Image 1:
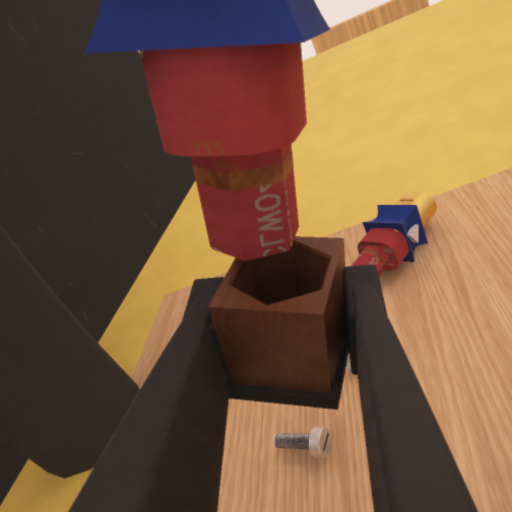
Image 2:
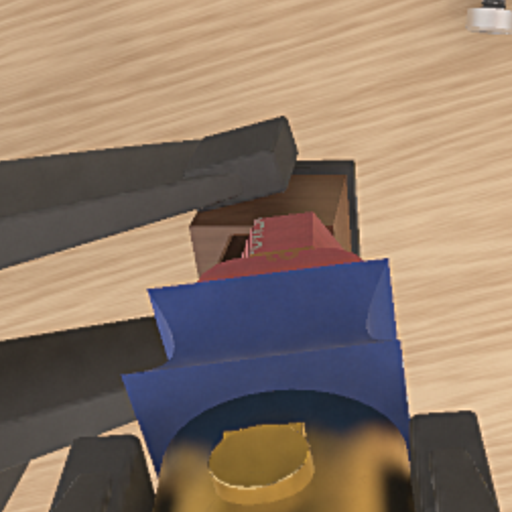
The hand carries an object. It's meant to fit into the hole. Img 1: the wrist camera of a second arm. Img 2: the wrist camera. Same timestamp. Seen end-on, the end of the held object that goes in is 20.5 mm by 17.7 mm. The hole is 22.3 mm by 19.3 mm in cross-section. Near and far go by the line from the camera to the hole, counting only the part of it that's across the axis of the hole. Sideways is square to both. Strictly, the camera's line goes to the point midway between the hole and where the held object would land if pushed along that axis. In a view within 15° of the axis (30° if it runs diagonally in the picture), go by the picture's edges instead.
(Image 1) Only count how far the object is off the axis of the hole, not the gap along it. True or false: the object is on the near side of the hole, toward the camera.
False
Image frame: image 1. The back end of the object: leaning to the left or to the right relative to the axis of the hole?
right
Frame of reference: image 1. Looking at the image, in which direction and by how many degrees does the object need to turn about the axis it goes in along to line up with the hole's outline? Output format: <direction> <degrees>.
clockwise 4
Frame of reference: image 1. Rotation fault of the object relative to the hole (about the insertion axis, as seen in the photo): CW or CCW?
CCW
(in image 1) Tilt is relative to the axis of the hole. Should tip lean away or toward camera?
away
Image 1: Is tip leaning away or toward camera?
toward
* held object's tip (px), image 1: (256, 240)
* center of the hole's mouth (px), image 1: (281, 269)
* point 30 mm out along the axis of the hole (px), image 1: (257, 130)
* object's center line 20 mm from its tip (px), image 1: (242, 149)
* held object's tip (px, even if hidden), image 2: (292, 259)
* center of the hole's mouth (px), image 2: (268, 284)
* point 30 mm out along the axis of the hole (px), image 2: (239, 371)
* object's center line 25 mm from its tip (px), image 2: (290, 329)
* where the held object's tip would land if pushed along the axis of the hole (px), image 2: (295, 251)
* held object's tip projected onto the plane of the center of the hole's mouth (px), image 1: (259, 252)
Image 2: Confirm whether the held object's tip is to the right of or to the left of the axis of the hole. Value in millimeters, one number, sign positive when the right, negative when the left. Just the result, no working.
2.8
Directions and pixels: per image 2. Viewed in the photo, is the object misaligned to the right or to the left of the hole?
Right
